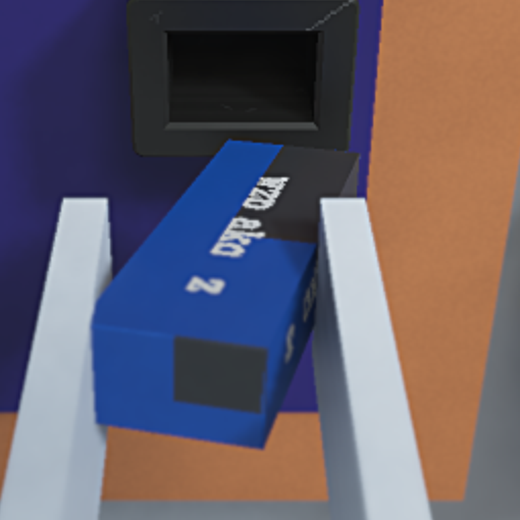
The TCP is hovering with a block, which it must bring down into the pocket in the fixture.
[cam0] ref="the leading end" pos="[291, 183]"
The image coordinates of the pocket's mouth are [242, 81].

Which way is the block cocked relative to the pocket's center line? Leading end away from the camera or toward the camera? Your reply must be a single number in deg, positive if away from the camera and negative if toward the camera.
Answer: +10.9
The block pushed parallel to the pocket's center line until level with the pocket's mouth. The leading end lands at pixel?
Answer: [287, 149]
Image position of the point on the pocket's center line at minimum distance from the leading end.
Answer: [243, 112]
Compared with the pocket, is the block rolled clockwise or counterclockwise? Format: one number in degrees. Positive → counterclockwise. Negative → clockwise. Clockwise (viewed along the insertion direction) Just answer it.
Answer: 0.0
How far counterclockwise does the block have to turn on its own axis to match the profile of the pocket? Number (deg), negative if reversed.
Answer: 0.0
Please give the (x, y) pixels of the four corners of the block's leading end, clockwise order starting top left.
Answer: [228, 139], [360, 152], [354, 227], [226, 213]
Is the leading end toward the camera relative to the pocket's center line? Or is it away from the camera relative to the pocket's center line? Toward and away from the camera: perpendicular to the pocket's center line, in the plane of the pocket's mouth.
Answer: Away
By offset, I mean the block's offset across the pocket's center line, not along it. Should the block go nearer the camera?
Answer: Yes
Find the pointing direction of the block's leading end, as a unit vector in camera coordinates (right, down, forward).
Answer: [0.25, -0.41, 0.88]
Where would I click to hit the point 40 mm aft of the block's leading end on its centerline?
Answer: [202, 333]
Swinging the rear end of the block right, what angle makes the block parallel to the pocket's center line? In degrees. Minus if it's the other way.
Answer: +13.5
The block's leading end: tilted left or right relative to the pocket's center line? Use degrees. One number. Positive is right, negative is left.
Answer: +13.5
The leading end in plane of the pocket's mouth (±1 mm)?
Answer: No
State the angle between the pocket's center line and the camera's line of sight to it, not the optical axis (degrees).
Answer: 24.1 deg
